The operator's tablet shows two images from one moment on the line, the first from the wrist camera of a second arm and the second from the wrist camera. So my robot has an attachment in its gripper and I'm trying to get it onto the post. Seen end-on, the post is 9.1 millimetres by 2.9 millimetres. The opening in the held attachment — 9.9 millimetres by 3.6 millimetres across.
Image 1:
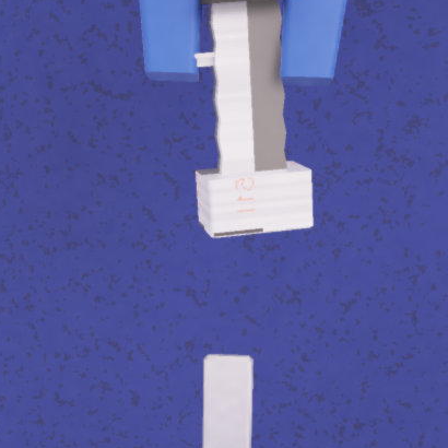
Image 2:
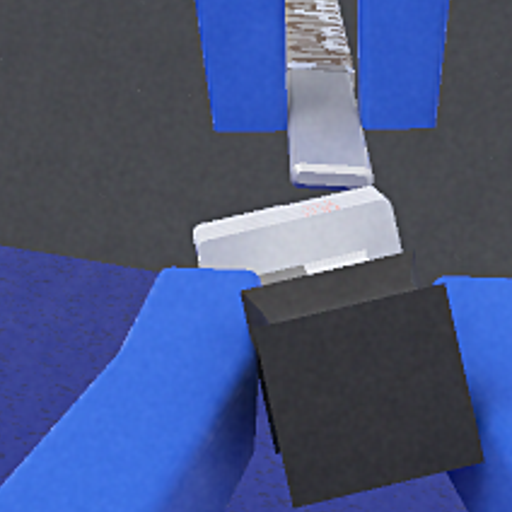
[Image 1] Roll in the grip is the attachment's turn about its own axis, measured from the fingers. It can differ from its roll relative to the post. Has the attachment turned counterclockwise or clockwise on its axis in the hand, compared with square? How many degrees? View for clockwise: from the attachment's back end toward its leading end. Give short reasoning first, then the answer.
Across its leading end, its midline runs from [204, 231] to [303, 220]
Square in the fingers, that would run from [203, 228] to [306, 223]
So it's rolled about 14° counterclockwise
Answer: counterclockwise, 14 degrees
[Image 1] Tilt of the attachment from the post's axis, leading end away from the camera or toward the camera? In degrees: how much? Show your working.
If it were straight, the attachment would be seen about 85° from end-on
It's seen about 77° from end-on
Its back end leans 85 - 77 = 8° toward the camera, so its leading end points away from the camera
Answer: away, 8 degrees
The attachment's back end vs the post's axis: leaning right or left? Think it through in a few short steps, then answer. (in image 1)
Leading end at [254, 225]
30 mm back along its center line: [246, 59]
If it were straight, that would be at [258, 59]
The difference has a component of 12.1 px left
At about 5.64 px/mm, that's 12.1 / 5.64 = 2.1 mm
Its back end leans asin(2.1 / 30) = 4° that way, so its leading end points right
Answer: left
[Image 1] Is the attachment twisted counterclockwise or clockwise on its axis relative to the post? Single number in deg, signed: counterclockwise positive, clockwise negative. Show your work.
Across its leading end, its midline runs from [204, 231] to [303, 220]
Matched to the post, that would run from [203, 228] to [306, 223]
So it's rolled about 16° counterclockwise
Answer: 16
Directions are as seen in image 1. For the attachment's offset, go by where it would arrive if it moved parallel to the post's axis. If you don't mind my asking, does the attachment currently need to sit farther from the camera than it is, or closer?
closer
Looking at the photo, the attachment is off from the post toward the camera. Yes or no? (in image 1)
No
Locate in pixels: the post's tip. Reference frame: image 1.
[228, 355]
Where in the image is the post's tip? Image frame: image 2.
[332, 179]
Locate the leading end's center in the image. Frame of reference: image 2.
[297, 266]
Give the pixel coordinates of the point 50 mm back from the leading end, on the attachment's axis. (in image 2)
[361, 380]
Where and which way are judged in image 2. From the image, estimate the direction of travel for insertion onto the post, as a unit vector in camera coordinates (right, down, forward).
[0.01, -0.10, 1.00]
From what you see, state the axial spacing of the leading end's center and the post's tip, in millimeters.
23.9 mm
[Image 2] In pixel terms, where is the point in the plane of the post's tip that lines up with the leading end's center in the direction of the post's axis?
[292, 201]
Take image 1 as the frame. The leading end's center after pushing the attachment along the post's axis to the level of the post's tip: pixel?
[251, 352]
